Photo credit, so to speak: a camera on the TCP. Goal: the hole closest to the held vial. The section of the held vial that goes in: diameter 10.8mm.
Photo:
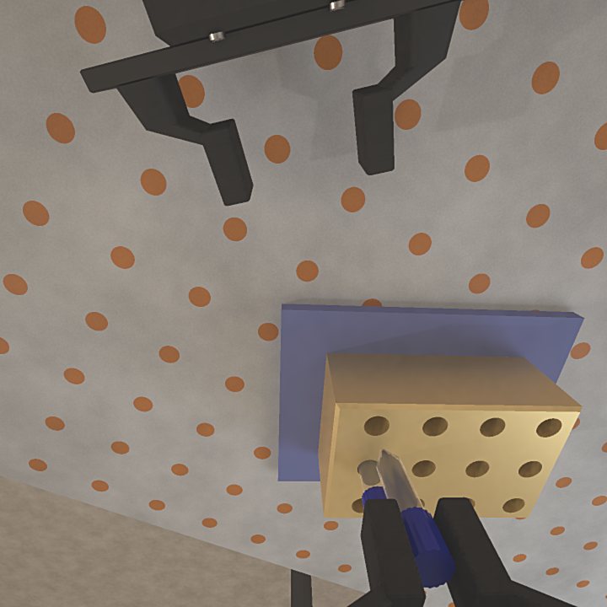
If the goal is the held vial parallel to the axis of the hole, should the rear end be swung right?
No
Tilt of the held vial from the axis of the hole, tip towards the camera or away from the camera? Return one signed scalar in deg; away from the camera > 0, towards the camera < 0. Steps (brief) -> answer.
If it were straight, the held vial would be seen about 50° from end-on
It's seen about 38° from end-on
Its rear end leans 50 - 38 = 12° towards the camera, so its tip points away from the camera
Final answer: +12
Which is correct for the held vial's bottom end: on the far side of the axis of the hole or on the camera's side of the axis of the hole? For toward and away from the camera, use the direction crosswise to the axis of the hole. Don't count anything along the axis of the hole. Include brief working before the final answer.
Tip at [383, 450], hole at [376, 426]
Gap along the axis ≈ 11.6 mm
Pushed straight in, it lands at [376, 430]
Its miss has a component of 4.7 px away from the camera
Scale that way ≈ 1.58 px/mm
Offset = 4.7 / 1.58 = 3.0 mm
Final answer: Far side
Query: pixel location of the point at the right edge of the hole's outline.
[389, 422]
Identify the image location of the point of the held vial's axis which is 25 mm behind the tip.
[400, 493]
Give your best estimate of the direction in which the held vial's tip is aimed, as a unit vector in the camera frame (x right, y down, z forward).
[-0.02, -0.19, 0.98]
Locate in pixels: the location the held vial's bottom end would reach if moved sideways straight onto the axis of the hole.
[383, 445]
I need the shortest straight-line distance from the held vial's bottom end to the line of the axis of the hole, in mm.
3.1
